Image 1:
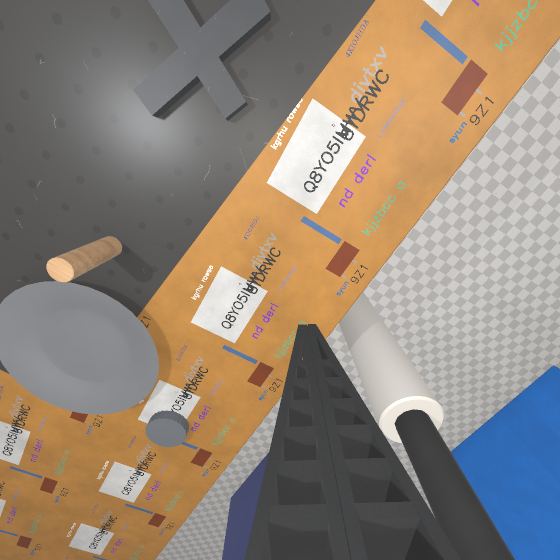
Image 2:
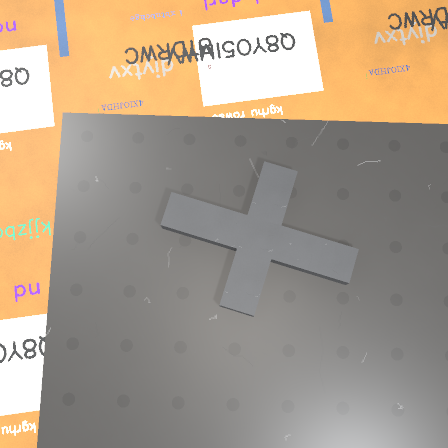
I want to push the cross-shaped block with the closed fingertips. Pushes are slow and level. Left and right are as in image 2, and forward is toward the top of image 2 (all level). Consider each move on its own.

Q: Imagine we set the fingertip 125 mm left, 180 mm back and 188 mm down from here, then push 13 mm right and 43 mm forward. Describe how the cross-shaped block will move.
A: It slides, and turns clockwise by about 25° (seen from above).

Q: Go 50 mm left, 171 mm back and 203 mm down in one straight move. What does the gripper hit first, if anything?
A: The cross-shaped block

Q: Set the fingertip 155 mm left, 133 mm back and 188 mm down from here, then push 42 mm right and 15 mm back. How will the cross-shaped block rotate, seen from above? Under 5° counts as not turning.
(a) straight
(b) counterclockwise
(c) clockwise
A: a

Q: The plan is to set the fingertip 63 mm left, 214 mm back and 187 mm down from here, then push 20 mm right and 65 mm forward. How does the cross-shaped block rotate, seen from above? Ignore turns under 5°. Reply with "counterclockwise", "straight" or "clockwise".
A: counterclockwise

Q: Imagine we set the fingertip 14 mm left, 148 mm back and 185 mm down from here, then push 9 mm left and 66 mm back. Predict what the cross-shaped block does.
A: It slides, and turns clockwise by about 35° (seen from above).

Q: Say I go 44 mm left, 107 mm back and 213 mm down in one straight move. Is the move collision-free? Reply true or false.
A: false
